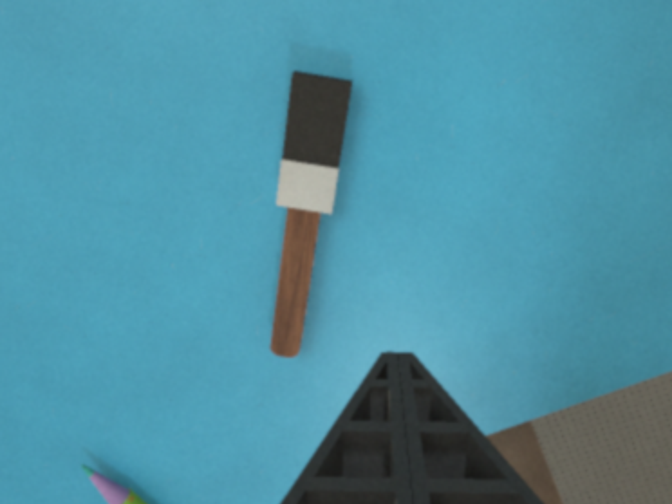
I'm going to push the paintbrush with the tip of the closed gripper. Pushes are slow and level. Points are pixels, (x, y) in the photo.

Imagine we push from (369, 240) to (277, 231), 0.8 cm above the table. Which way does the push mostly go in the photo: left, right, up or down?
left

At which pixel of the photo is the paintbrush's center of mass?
(304, 212)

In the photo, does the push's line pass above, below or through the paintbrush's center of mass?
Below it

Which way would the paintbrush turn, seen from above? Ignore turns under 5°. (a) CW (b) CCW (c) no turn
a
